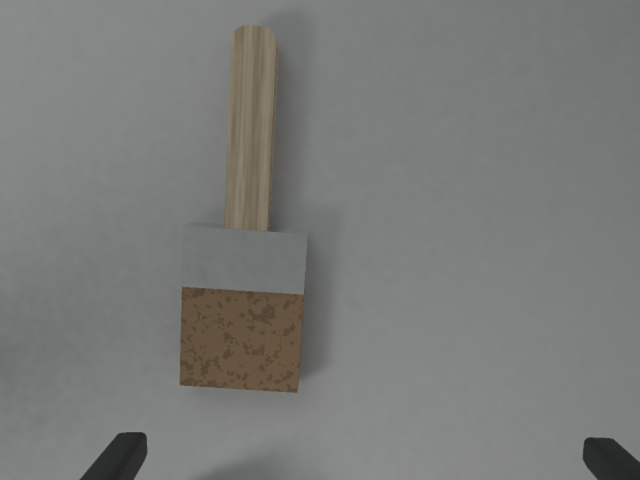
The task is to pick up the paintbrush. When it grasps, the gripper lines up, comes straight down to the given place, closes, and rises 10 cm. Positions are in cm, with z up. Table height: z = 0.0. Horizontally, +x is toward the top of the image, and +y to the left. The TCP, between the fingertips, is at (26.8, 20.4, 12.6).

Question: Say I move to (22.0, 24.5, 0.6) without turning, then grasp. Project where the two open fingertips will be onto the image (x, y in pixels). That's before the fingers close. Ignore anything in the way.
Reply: (147, 400) and (355, 402)

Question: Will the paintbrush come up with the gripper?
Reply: No.

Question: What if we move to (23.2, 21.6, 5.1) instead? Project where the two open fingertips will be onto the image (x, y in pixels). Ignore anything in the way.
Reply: (185, 425) and (443, 428)

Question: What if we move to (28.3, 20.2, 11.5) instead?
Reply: (165, 359) and (573, 364)

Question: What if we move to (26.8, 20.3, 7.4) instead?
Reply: (204, 354) and (506, 358)
